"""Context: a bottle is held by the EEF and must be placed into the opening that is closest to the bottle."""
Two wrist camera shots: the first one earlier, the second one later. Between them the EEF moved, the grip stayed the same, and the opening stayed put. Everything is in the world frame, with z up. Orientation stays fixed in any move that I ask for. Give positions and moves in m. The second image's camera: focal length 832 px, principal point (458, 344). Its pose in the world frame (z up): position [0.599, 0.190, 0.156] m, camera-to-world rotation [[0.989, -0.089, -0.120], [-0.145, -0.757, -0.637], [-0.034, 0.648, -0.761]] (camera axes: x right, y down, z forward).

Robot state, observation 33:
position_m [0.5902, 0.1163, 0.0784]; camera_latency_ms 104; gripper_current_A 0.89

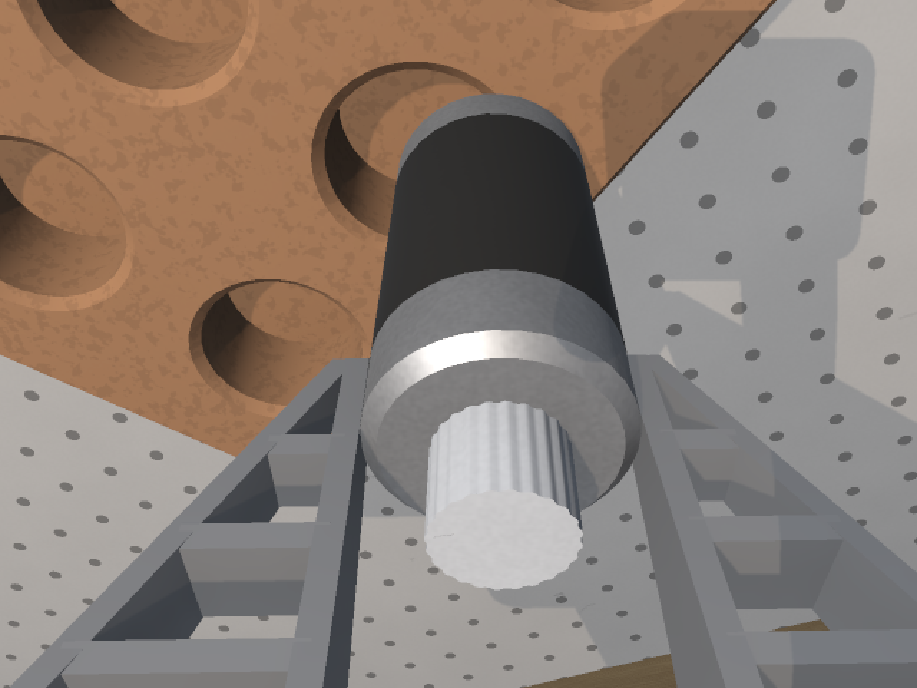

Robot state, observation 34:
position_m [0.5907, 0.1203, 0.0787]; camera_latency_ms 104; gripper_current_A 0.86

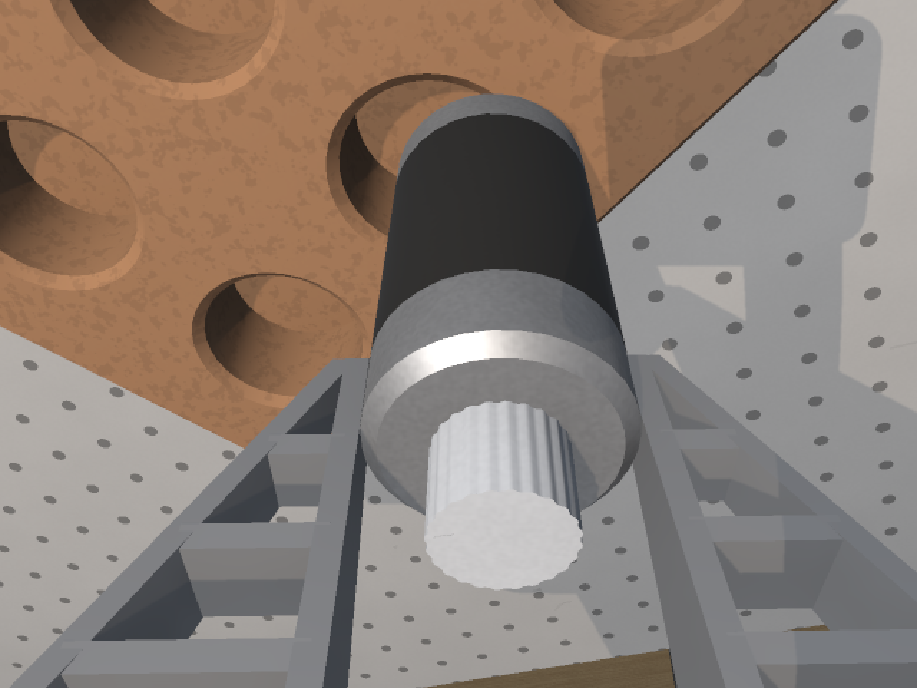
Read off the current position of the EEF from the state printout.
[0.5907, 0.1203, 0.0787]
